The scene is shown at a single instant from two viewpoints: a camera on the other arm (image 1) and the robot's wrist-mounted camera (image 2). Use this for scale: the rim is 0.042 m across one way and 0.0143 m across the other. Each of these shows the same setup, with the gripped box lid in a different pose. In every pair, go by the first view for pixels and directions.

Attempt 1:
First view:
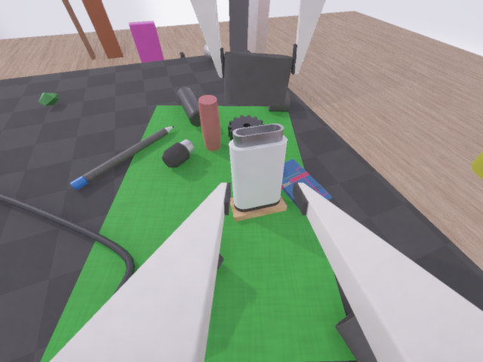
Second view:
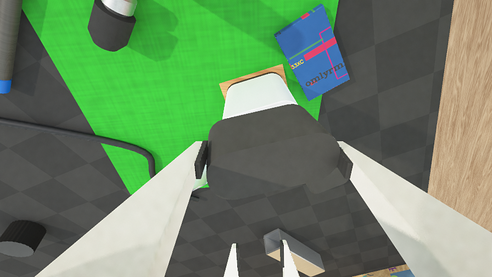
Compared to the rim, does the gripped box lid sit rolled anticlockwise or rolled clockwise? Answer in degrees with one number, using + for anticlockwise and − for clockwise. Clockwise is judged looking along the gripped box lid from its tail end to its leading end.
-5.8
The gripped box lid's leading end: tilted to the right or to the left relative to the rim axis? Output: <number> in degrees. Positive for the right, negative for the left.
-5.6
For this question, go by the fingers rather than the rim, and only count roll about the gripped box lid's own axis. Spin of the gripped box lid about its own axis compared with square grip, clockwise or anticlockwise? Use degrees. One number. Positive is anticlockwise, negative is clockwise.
11.2
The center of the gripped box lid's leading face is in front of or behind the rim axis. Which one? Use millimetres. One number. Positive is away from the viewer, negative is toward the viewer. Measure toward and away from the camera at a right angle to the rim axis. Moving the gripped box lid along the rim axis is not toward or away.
10
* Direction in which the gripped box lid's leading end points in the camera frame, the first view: [-0.07, 0.79, 0.62]
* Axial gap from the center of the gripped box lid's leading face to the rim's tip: 19 mm

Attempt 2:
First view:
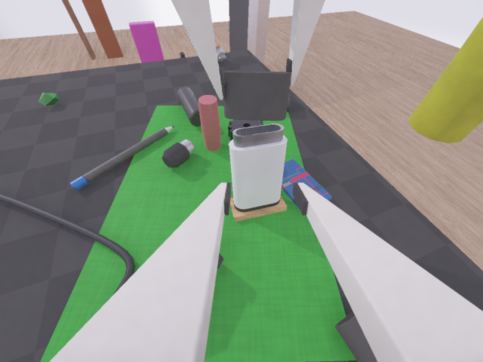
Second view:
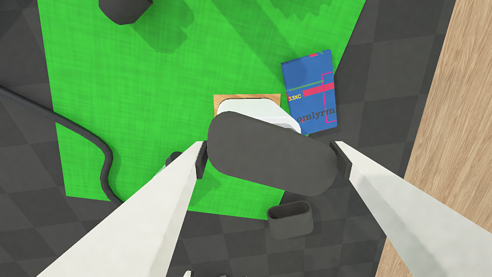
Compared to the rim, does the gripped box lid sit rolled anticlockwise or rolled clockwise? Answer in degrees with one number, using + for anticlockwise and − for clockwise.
-19.3
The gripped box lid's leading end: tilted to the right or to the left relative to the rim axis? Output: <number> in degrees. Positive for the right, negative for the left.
-1.9
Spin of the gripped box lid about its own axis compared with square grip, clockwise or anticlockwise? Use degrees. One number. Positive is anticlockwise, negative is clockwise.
-18.2
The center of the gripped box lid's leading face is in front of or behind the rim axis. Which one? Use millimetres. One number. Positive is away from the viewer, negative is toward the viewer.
3
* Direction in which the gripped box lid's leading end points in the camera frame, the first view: [-0.01, 0.85, 0.52]
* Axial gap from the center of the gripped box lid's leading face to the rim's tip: 9 mm

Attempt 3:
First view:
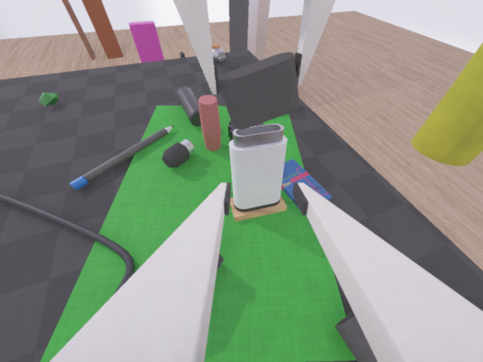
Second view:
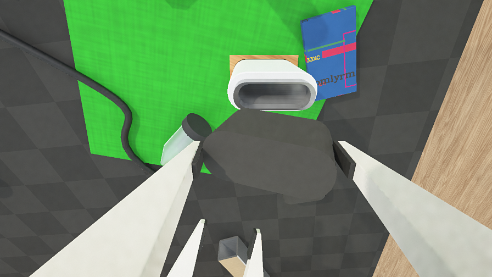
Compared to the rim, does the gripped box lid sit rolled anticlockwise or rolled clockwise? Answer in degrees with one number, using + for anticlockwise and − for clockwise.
-5.5
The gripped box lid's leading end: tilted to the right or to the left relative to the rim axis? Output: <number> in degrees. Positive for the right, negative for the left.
14.6
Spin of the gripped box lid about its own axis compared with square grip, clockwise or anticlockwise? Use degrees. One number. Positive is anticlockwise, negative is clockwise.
-5.6
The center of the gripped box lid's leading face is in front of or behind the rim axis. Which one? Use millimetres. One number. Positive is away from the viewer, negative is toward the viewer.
-13
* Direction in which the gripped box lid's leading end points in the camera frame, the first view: [0.29, 0.71, 0.65]
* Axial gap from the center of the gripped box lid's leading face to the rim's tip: 17 mm

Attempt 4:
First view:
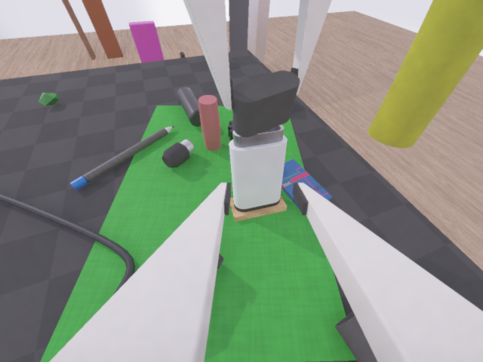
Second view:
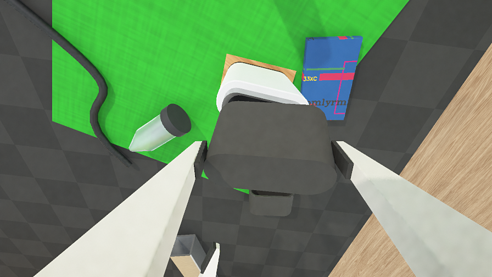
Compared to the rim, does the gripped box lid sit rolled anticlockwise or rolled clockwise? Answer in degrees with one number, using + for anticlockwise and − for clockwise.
13.4
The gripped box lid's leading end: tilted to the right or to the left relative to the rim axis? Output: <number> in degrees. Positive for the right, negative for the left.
-4.3
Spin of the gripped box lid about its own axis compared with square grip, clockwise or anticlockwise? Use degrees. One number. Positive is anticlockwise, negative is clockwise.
1.2
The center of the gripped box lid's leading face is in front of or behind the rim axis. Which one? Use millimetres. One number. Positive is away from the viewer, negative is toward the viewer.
1
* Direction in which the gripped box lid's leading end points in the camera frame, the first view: [-0.02, 0.50, 0.87]
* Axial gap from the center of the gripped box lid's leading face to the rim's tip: 7 mm

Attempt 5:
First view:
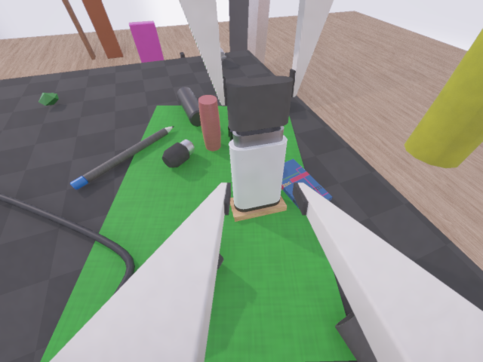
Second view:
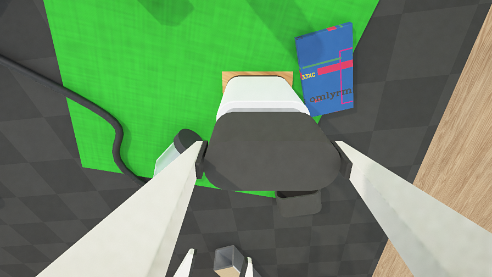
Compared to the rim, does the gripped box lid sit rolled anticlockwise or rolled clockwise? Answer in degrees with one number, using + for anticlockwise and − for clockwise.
0.0
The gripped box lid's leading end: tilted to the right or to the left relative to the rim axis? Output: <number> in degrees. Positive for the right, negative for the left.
0.0
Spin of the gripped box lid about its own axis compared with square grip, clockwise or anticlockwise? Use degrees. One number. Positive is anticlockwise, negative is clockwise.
0.0
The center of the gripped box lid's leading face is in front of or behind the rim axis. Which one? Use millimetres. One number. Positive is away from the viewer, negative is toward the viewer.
0
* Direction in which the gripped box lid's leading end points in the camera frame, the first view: [0.03, 0.77, 0.64]
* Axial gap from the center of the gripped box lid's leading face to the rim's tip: 5 mm

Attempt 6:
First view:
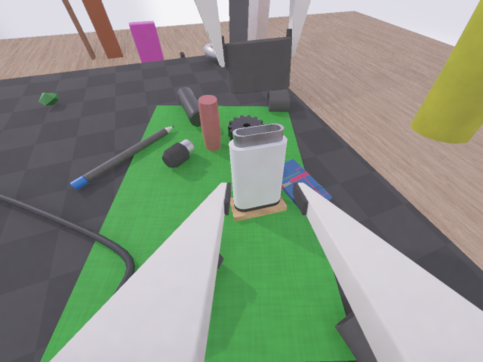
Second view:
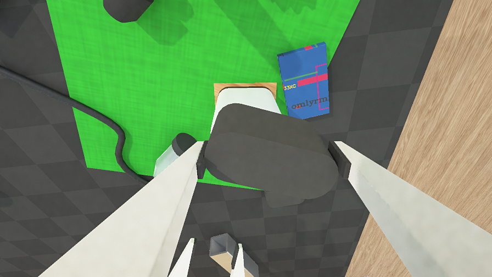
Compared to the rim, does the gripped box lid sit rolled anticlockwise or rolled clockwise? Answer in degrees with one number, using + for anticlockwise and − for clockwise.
-14.7
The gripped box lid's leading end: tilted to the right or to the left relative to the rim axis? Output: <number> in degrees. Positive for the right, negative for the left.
3.2
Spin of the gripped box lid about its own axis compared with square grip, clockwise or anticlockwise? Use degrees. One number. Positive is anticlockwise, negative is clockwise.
-14.8
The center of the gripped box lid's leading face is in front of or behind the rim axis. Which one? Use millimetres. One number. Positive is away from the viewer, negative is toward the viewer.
20
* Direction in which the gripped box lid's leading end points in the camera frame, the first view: [0.09, 0.77, 0.63]
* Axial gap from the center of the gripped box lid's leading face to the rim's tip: 26 mm
